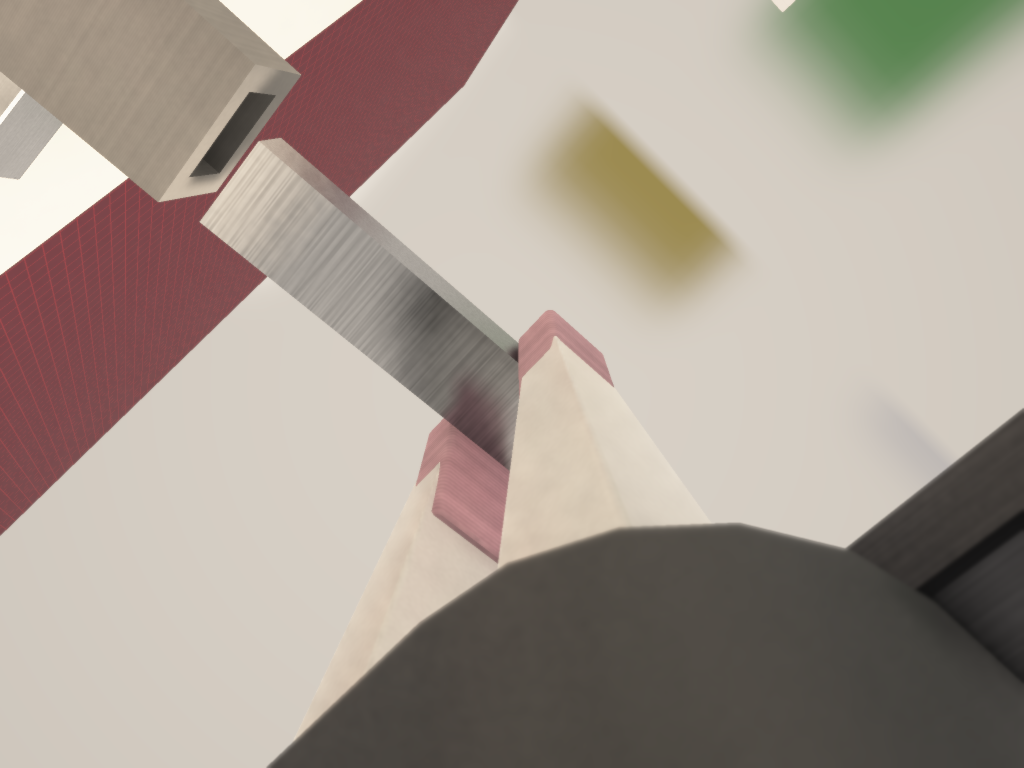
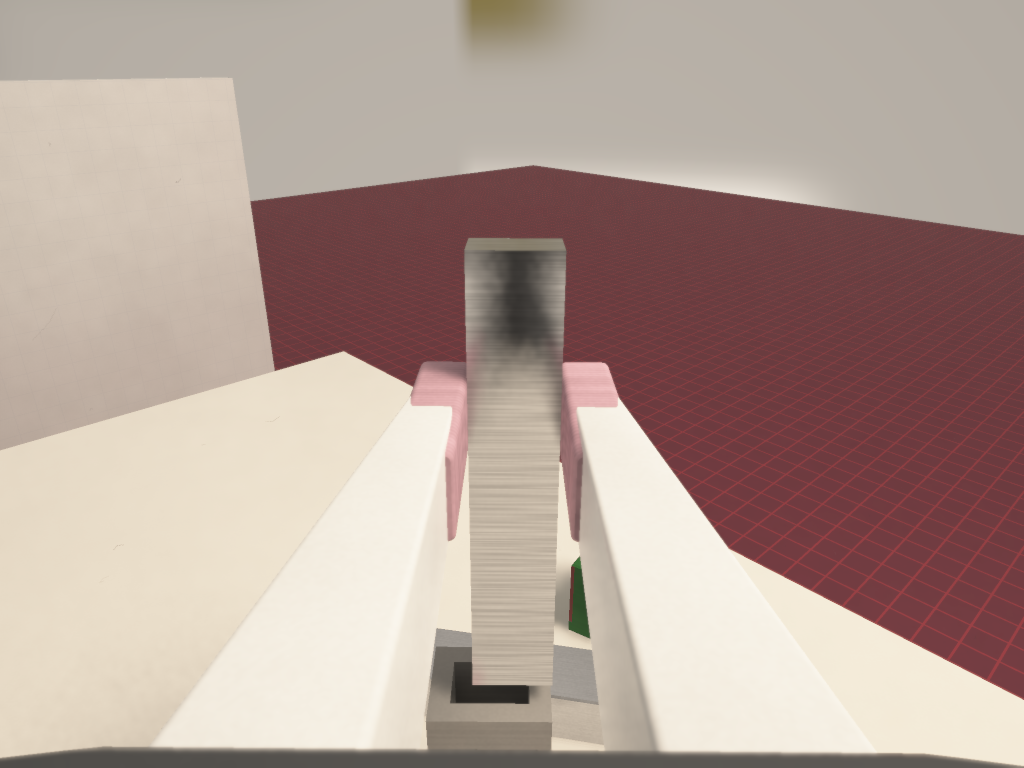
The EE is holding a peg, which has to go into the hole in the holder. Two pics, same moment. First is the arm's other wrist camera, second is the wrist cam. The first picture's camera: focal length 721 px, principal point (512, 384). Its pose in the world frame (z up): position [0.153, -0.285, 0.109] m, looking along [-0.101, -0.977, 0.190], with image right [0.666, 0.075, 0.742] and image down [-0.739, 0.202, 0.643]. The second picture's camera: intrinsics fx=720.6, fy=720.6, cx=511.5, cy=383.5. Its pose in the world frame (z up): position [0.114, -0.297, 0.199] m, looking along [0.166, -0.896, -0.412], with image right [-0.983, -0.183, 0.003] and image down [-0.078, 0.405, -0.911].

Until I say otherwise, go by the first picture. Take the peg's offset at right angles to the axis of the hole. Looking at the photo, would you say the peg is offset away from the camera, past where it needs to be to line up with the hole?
Yes
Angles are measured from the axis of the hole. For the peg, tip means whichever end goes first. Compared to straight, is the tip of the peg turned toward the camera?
Yes
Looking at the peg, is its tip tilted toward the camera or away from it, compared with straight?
toward
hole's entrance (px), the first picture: (233, 135)
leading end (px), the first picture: (241, 178)
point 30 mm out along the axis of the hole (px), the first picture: (373, 256)
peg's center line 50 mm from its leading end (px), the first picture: (463, 364)
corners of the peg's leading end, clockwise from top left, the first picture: (258, 141), (281, 137), (225, 212), (199, 221)
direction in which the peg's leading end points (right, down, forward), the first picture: [-0.74, -0.63, -0.24]
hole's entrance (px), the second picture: (490, 682)
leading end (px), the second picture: (512, 665)
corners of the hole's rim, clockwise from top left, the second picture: (454, 661), (528, 662), (529, 703), (449, 703)
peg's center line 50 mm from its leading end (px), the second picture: (513, 465)
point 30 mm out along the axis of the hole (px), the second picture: (489, 575)
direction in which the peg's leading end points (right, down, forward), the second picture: [0.00, 0.93, 0.36]
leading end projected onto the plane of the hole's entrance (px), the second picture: (512, 682)
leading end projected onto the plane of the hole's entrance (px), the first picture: (217, 158)
